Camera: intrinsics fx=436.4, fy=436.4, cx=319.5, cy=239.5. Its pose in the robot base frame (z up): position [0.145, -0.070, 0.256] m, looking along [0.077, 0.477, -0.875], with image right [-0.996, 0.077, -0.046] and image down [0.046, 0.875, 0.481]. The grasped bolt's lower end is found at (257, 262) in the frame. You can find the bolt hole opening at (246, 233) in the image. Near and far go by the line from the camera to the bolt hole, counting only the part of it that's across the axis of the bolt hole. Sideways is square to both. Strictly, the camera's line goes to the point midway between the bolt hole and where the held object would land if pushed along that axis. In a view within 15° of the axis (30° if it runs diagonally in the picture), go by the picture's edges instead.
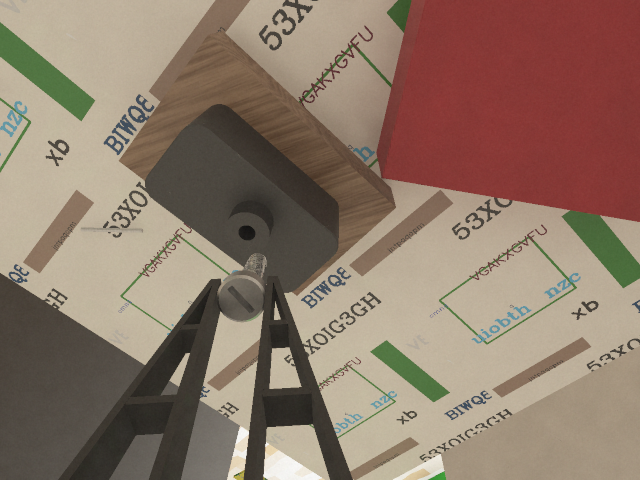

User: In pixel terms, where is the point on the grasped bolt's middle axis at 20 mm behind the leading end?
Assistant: (252, 274)

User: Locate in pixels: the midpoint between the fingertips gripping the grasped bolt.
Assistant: (245, 286)

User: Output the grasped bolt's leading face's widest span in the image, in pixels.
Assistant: 19 px

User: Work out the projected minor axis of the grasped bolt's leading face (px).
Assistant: 18 px

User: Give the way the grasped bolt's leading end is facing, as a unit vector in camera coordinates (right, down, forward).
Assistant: [-0.04, -0.18, 0.98]

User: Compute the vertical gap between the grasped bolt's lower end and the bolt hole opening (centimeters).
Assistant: 3.01 cm

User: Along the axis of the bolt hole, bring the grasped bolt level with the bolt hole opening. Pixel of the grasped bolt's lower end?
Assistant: (268, 228)

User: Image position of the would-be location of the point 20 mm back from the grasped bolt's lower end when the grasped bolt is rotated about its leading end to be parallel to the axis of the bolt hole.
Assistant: (248, 290)

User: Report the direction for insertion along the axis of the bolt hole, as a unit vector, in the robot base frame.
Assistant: [0.00, 0.00, -1.00]

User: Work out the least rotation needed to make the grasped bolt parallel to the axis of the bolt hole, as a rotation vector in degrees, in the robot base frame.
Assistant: [-18, 6, 0]

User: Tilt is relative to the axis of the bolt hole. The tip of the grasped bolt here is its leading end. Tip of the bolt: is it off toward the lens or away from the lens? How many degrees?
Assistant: Away from the lens, 19°

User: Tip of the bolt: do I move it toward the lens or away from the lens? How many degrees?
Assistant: Toward the lens, 19°

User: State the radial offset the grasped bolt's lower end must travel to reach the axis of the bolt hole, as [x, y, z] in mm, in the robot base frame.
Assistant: [10.8, 1.7, 0.0]

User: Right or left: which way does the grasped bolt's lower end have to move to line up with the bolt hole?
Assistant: left

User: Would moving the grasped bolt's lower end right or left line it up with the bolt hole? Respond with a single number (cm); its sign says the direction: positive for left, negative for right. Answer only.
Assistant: 0.89

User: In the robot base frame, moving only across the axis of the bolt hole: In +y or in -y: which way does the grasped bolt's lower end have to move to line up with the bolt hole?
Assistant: +y

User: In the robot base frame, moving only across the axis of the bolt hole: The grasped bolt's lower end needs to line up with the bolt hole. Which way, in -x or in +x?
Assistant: +x

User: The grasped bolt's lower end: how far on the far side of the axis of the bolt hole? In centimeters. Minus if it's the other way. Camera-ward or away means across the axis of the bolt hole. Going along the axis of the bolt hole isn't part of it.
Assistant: -0.62
